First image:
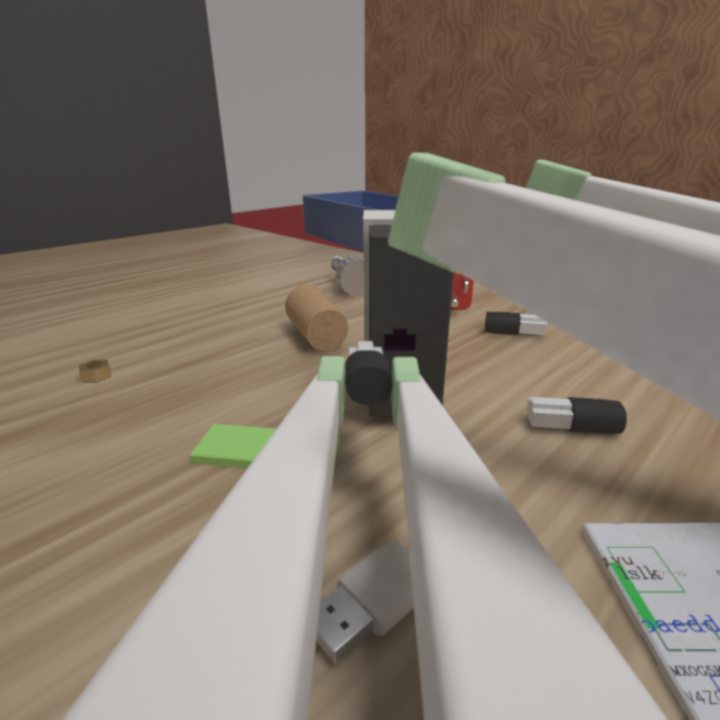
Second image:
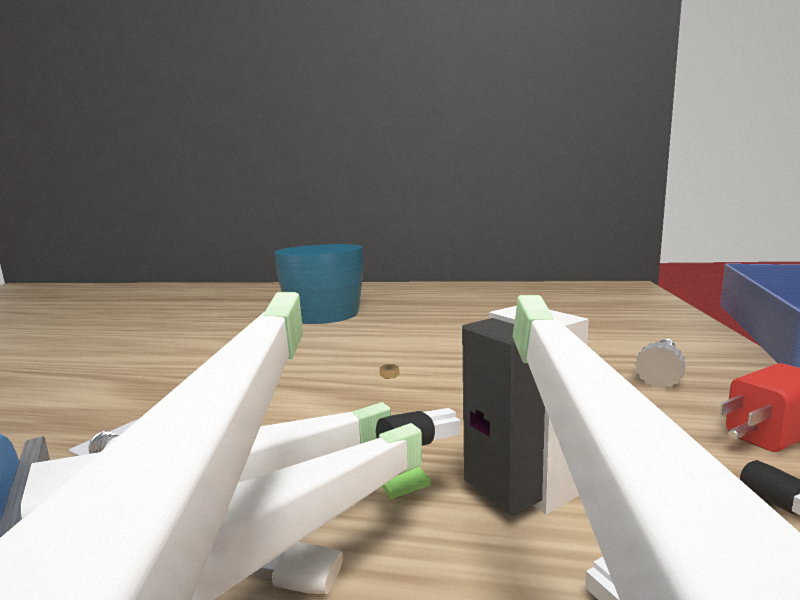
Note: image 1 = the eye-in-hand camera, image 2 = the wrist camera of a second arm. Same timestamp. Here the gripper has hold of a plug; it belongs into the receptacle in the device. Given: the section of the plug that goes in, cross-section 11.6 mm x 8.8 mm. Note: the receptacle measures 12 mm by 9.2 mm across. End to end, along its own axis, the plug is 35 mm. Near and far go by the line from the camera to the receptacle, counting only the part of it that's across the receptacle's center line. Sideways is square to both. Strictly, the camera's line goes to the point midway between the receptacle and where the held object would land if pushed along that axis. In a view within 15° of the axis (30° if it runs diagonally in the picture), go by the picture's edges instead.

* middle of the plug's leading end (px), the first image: (365, 355)
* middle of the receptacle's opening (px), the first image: (399, 342)
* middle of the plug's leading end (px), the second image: (451, 422)
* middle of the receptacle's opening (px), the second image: (479, 423)
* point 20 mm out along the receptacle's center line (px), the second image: (441, 438)
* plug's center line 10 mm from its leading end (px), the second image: (433, 425)
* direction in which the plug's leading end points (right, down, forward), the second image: [0.81, 0.02, 0.58]
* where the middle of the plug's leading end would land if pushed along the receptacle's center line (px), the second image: (459, 418)
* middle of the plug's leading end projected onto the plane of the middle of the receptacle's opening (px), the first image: (365, 350)
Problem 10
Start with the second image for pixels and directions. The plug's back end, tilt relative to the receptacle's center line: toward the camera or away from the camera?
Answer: toward
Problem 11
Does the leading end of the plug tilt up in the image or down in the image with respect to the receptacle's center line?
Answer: down
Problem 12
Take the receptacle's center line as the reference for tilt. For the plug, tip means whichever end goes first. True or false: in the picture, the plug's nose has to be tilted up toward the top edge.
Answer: True
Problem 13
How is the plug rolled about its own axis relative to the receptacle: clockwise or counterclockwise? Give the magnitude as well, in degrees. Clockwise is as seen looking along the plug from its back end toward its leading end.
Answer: 0.7° clockwise
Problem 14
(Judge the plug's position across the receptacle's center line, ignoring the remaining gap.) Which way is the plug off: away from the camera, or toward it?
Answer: away
